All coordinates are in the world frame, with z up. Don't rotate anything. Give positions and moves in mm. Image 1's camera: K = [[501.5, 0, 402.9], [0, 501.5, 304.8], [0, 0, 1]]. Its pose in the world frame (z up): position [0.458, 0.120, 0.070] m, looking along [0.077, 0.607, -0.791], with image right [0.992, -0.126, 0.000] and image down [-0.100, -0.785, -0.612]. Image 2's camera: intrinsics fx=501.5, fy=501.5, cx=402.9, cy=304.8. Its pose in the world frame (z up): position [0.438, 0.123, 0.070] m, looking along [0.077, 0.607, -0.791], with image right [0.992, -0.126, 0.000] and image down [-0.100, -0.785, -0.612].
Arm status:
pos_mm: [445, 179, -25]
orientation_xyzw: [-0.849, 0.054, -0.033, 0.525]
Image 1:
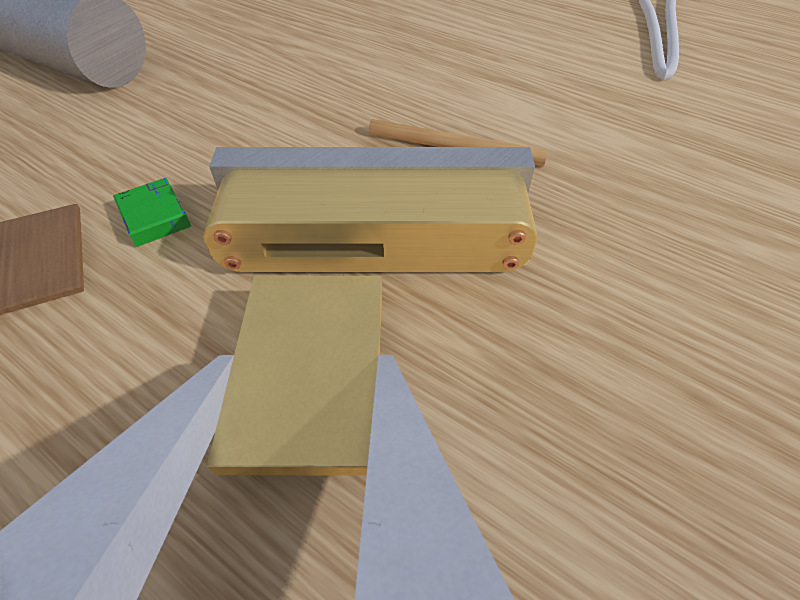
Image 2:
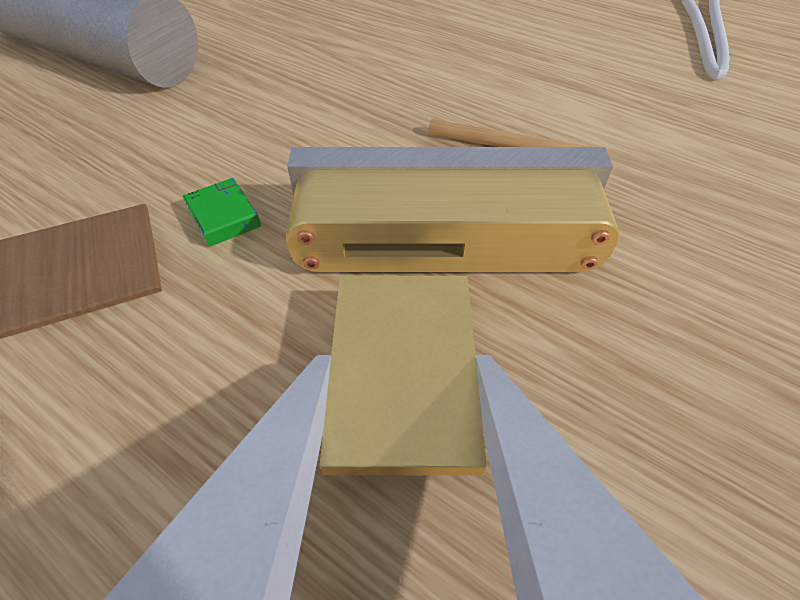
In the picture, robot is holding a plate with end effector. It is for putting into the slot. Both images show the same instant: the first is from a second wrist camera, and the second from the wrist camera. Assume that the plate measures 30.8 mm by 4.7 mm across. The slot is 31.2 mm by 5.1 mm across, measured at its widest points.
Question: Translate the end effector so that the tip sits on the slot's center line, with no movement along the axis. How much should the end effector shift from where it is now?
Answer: [0, 0, 0]
